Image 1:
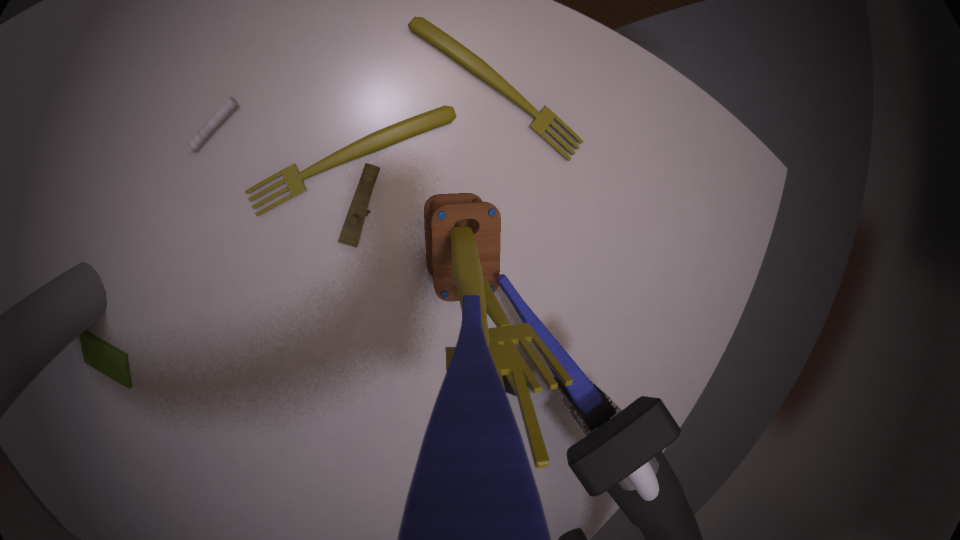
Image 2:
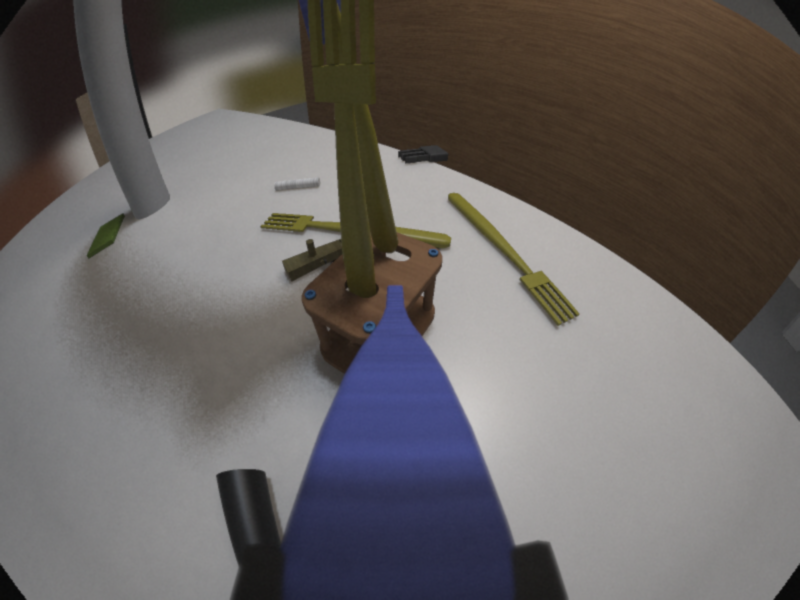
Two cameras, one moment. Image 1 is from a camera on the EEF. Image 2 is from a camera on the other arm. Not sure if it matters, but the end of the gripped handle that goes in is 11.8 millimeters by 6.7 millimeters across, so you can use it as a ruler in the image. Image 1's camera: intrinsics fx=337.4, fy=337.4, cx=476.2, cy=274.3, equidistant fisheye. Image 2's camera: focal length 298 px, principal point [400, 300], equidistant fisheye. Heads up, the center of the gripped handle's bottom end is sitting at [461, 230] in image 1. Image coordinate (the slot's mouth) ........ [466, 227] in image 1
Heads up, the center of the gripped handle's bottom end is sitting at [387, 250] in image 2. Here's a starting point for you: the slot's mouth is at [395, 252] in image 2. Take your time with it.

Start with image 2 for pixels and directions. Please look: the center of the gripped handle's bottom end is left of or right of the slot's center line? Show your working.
Leading end at [387, 250], slot at [395, 252]
Gap along the axis ≈ 0.7 mm
Pushed straight in, it lands at [387, 251]
Its miss has a component of 8.3 px left
Scale that way ≈ 2.35 px/mm
Offset = 8.3 / 2.35 = 3.5 mm
Answer: Left
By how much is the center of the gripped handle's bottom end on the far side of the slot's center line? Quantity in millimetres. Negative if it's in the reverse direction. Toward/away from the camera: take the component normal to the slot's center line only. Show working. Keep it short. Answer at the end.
Image 2: leading end at [387, 250], slot at [395, 252]
Image 1: leading end at [461, 230], slot at [466, 227]
Let g be the gap along the axis, d the offset away from image 2's camera, and s the offset to the right in image 2
s ≈ -3.5 mm
In image 2 it looks 0.9 mm out along the axis: 0.77 g + 0.63 d + 0.01 s = 0.9
In image 1 it looks -0.8 mm out along the axis: 0.32 g - 0.94 d + 0.14 s = -0.8
Solving: g = 0.7 mm, d = 0.6 mm
Answer: 0.6
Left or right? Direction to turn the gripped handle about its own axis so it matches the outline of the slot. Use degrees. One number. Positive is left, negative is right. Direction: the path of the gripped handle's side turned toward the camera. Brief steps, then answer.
Across its leading end, its midline runs from [380, 248] to [394, 251]
Matched to the slot, that would run from [380, 248] to [394, 251]
So it's rolled about 0°
Answer: 0
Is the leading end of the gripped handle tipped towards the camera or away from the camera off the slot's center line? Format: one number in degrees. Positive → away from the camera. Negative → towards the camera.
-2
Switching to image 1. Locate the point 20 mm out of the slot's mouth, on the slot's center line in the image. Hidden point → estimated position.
[476, 236]
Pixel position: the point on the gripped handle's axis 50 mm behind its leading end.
[467, 268]
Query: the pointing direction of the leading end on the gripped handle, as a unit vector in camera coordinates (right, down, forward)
[-0.09, -0.43, 0.90]
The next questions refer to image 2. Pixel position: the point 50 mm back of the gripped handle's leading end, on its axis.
[360, 136]
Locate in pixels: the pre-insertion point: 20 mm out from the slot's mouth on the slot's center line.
[395, 212]
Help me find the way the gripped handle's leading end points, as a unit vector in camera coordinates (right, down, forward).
[0.16, 0.68, 0.72]
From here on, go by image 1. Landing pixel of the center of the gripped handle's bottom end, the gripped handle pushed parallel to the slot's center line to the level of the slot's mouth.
[460, 230]
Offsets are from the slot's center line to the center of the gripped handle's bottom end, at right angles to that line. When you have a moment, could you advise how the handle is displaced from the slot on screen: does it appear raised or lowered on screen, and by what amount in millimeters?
Lowered, 1.4 mm
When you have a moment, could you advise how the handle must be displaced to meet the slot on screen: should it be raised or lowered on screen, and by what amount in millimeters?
Raised, 1.4 mm
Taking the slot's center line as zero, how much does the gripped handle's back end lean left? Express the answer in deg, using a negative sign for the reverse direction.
9
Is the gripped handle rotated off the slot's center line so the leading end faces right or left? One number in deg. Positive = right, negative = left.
9
